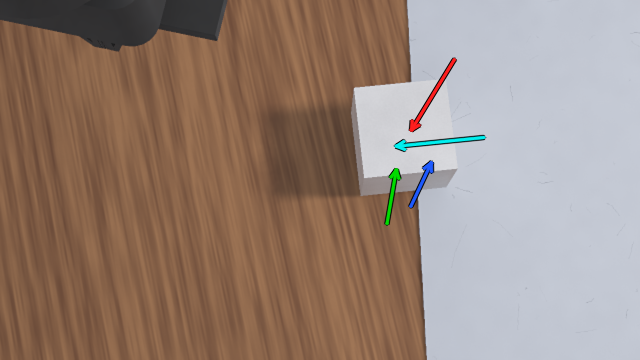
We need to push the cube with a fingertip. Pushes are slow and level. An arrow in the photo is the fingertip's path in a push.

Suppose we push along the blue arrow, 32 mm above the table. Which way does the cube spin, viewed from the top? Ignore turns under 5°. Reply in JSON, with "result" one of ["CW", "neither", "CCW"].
{"result": "CCW"}
